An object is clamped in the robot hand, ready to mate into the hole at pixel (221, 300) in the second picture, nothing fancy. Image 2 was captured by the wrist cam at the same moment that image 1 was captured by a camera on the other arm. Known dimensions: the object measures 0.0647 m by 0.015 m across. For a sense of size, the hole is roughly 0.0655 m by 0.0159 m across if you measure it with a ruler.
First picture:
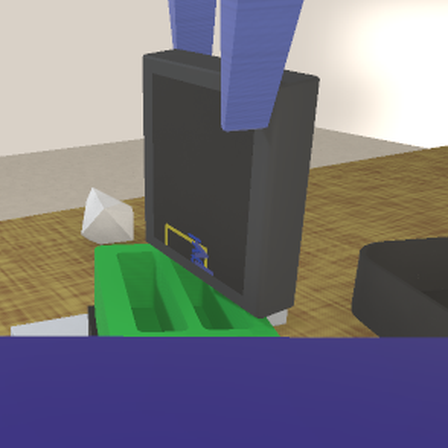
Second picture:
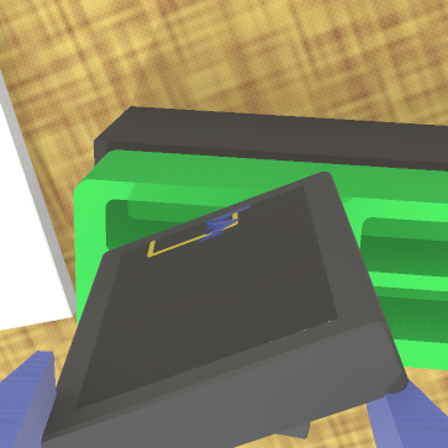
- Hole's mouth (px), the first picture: (147, 286)
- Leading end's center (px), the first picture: (211, 270)
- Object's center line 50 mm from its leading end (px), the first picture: (216, 130)
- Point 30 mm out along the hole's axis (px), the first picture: (149, 204)
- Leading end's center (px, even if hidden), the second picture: (223, 235)
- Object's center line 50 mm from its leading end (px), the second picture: (221, 347)
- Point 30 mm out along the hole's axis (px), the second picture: (207, 360)
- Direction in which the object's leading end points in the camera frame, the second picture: [-0.03, -0.33, 0.94]
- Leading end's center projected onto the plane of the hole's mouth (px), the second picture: (225, 227)
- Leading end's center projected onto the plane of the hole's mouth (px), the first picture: (210, 284)
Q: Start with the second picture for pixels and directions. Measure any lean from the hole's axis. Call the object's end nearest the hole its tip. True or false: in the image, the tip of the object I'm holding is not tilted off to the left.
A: False
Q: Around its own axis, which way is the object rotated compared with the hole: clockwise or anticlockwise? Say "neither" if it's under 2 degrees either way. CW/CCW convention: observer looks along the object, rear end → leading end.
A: Anticlockwise
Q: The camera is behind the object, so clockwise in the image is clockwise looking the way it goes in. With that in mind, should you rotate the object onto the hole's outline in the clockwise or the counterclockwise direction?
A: Rotate it in the clockwise direction.
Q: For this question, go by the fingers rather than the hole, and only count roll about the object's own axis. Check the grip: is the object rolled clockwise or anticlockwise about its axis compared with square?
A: Anticlockwise
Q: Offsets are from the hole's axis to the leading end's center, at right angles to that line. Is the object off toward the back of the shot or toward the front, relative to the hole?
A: Toward the front
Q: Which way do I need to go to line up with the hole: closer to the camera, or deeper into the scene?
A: Deeper into the scene.
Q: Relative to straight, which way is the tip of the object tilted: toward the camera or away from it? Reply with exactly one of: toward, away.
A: toward
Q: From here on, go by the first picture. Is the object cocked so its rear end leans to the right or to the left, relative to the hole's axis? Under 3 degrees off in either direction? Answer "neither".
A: neither
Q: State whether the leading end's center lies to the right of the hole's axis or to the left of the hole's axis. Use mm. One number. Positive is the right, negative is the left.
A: 22
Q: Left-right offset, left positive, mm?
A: -22 mm
